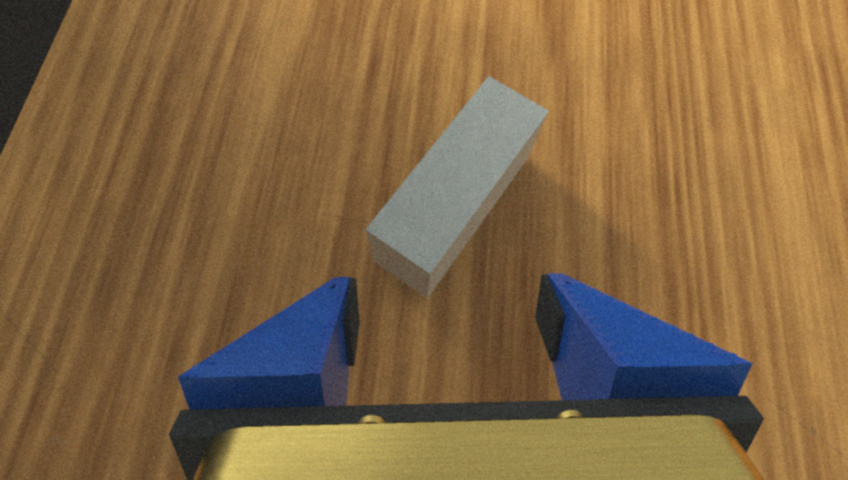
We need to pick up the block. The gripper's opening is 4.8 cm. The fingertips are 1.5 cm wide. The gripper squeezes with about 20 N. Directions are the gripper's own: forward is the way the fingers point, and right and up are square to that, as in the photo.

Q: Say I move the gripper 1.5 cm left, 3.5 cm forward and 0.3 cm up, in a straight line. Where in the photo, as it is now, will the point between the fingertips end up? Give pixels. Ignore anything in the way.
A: (395, 224)

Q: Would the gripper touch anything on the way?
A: No.

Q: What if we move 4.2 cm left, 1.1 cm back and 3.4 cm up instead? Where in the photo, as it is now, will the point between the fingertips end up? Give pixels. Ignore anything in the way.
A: (257, 204)

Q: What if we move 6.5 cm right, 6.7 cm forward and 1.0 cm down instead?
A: (597, 213)

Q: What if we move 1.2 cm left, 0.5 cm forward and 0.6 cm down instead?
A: (405, 302)

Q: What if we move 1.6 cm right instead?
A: (507, 297)

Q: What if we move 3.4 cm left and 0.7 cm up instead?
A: (316, 279)

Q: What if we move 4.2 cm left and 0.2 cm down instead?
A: (292, 306)

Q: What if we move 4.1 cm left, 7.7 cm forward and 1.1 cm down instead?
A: (334, 208)

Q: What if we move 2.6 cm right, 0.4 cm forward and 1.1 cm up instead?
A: (546, 251)
